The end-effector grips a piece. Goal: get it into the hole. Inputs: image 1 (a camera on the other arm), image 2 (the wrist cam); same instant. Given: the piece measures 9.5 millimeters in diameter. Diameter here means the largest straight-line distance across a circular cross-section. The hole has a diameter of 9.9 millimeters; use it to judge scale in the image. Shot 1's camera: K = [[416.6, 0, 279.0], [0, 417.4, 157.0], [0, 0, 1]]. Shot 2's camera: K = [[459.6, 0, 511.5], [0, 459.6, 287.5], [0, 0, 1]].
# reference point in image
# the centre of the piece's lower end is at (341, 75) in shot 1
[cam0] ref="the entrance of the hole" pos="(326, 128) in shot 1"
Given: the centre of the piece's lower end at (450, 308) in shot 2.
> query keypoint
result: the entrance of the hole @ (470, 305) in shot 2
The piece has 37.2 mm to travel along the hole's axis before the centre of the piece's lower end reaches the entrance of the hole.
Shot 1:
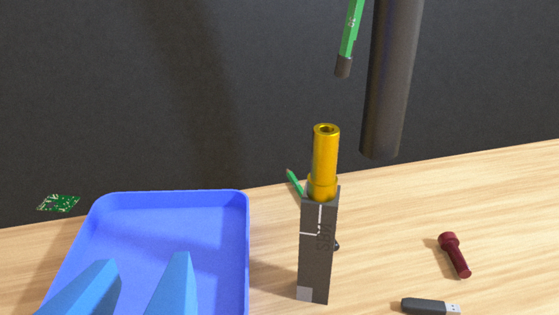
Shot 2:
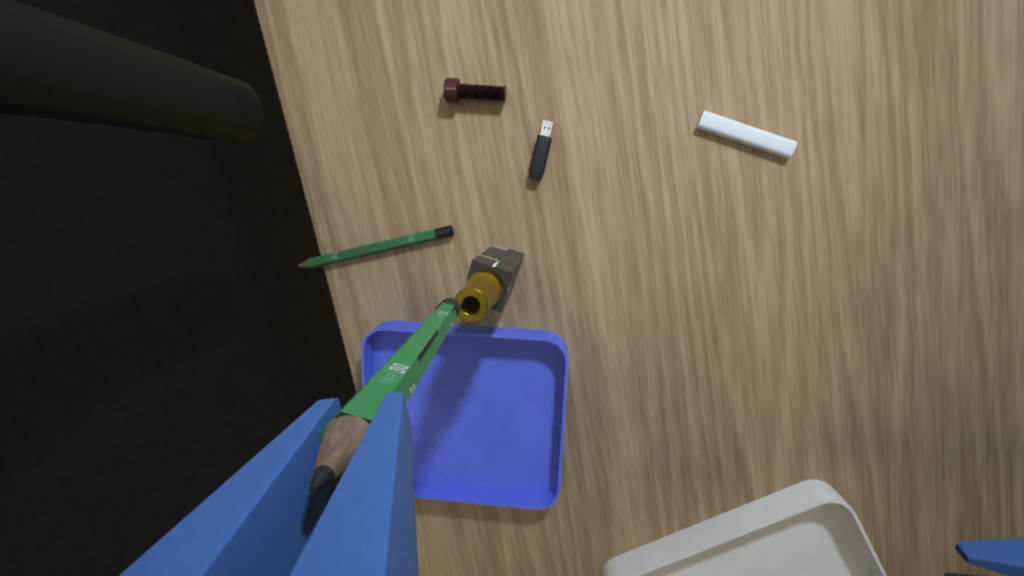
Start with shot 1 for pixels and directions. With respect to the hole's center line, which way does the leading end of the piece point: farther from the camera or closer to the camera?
Farther
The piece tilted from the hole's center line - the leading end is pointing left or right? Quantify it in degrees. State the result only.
6 deg left
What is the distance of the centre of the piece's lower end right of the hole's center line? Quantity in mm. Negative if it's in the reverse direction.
7
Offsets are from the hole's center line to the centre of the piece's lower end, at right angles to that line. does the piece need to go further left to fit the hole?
yes
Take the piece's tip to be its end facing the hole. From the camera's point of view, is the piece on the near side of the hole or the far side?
The far side.
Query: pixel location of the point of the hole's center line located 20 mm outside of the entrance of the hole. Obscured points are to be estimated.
(328, 102)
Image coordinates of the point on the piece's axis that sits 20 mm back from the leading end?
(347, 46)
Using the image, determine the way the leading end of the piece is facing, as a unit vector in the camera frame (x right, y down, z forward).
[-0.10, 0.78, 0.62]
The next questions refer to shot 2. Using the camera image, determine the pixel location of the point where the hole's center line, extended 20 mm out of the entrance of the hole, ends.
(462, 314)
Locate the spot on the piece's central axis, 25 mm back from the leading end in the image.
(443, 317)
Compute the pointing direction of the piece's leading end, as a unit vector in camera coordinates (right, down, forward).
[-0.02, -0.11, 0.99]
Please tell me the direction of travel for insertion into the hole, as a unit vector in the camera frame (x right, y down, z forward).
[0.10, -0.19, 0.98]
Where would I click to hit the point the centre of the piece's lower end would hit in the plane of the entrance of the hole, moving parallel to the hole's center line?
(466, 291)
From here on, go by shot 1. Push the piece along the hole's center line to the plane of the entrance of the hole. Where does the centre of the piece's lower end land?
(336, 127)
